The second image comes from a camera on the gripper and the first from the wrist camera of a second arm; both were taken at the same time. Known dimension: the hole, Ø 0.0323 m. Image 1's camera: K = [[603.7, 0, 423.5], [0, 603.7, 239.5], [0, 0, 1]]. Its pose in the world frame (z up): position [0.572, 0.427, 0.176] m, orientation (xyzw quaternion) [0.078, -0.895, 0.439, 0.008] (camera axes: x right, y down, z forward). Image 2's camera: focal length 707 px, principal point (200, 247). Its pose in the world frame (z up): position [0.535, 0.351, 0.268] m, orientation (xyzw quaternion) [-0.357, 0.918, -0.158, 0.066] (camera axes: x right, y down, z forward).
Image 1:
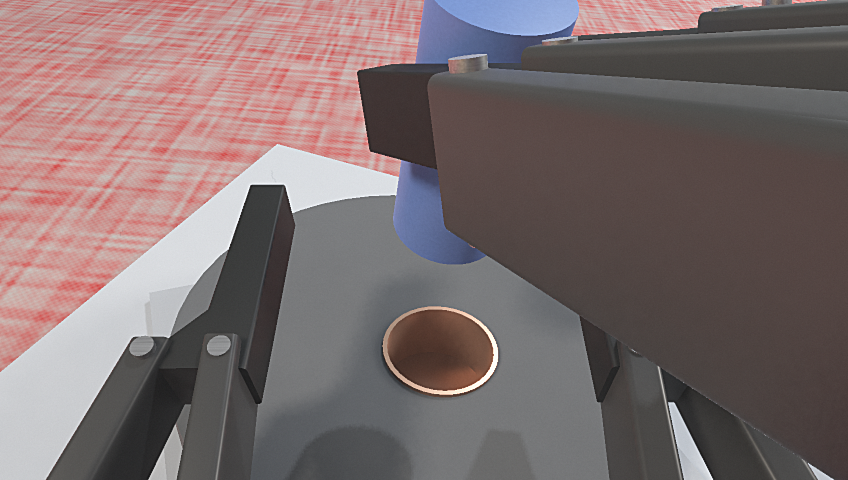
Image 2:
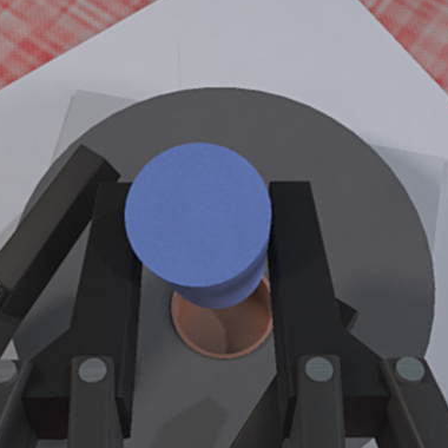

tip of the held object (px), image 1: (447, 222)
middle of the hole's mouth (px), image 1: (440, 347)
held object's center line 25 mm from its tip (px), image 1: (465, 145)
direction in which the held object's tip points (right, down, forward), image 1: [-0.14, 0.65, 0.75]
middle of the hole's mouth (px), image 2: (223, 306)
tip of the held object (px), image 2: (214, 258)
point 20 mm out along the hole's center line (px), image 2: (225, 289)
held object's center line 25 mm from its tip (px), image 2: (209, 243)
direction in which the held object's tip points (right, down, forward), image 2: [0.07, 0.15, 0.99]
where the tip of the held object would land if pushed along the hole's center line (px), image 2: (213, 304)
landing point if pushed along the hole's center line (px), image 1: (430, 350)
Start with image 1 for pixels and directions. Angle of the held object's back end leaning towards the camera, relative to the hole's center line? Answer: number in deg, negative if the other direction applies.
11
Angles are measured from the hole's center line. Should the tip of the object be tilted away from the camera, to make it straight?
No
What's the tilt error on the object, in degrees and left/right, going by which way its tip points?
4° left
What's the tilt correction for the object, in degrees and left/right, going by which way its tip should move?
4° right
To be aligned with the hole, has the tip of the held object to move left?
no
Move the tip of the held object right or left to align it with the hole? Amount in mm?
3 mm right
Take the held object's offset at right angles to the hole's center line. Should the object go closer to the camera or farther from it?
Farther
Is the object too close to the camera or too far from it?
Too close
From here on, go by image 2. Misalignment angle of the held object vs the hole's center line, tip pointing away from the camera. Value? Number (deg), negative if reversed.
11
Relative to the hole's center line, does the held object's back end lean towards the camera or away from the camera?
towards
